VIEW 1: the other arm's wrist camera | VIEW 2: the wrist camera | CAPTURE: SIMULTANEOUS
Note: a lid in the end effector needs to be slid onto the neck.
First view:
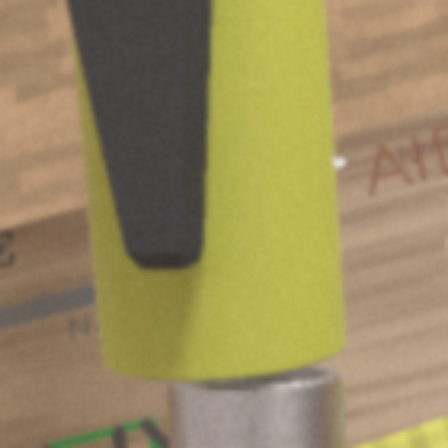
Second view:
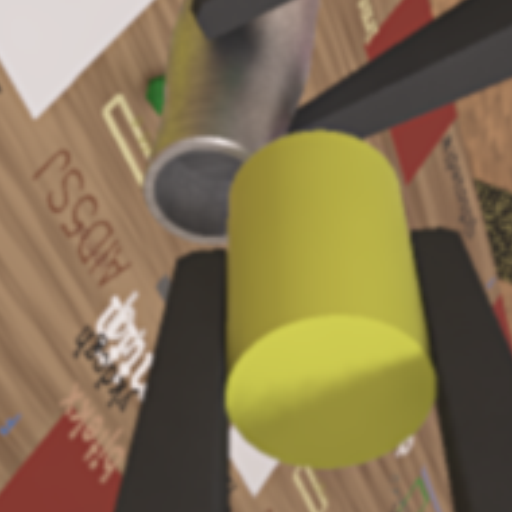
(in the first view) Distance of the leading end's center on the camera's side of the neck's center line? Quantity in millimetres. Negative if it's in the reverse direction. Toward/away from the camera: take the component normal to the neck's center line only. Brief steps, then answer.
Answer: The first view: leading end at (224,352), neck at (255,375)
The second view: leading end at (314,200), neck at (208,194)
Let g be the gap along the axis, d the offset away from the first view's camera, and s the offset to the right in the first view
s ≈ -2.7 mm
In the first view it looks 2.0 mm out along the axis: 0.99 g + 0.11 d = 2.0
In the second view it looks 12.9 mm across the axis (right is positive): -0.83 d - 0.56 s = 12.9
Solving: g = 3.5 mm, d = -13.7 mm
So: 13.7
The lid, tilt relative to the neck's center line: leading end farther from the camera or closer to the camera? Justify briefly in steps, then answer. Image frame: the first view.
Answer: If it were straight, the lid would be seen about 84° from end-on
It's seen about 78° from end-on
Its tail end leans 84 - 78 = 6° closer to the camera, so its leading end points farther from the camera
So: farther
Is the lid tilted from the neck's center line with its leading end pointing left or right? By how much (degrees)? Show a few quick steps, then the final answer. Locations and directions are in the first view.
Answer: Leading end at (224,352)
10 mm back along its center line: (215,238)
If it were straight, that would be at (219,236)
The difference has a component of 4.0 px left
At about 11.71 px/mm, that's 4.0 / 11.71 = 0.3 mm
Its tail end leans asin(0.3 / 10) = 2° that way, so its leading end points right
So: right, 2°
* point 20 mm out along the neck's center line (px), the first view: (246,165)
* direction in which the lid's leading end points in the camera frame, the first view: [0.07, 0.98, 0.19]
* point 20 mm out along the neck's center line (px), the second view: (182,305)
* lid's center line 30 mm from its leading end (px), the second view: (330,384)
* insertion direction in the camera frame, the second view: [0.04, -0.48, 0.87]
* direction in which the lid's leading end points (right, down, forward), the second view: [-0.09, -0.48, 0.88]
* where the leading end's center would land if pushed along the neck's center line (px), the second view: (316,182)
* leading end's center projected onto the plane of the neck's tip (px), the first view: (226,394)
